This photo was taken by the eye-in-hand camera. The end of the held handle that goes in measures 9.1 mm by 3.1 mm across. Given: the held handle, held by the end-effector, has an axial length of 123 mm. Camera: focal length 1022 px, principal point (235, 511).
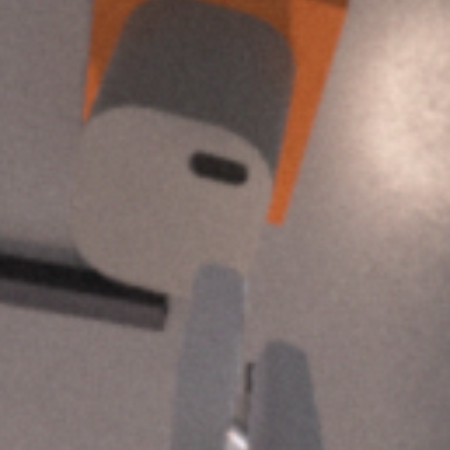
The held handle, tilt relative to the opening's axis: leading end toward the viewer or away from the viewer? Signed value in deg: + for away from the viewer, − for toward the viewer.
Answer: 22
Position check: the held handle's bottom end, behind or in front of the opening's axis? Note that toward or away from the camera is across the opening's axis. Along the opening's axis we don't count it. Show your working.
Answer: Leading end at (222, 270), opening at (218, 169)
Gap along the axis ≈ 27.4 mm
Pushed straight in, it lands at (245, 168)
Its miss has a component of 7.4 px toward the viewer
Scale that way ≈ 4.46 px/mm
Offset = 7.4 / 4.46 = 1.7 mm
=> In front
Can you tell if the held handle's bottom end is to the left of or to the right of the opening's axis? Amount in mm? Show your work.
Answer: Leading end at (222, 270), opening at (218, 169)
Gap along the axis ≈ 27.4 mm
Pushed straight in, it lands at (245, 168)
Its miss has a component of 26.6 px to the right
Scale that way ≈ 5.42 px/mm
Offset = 26.6 / 5.42 = 4.9 mm
=> Right, 4.9 mm
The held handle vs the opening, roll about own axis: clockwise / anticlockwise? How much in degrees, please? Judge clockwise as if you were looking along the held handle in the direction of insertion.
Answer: Clockwise, 3 deg
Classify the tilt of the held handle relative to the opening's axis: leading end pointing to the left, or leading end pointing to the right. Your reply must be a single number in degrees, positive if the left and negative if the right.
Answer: 1
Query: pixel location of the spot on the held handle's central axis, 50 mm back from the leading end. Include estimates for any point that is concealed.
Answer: (201, 414)
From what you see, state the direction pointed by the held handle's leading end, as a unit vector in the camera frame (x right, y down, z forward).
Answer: [0.04, -0.57, 0.82]
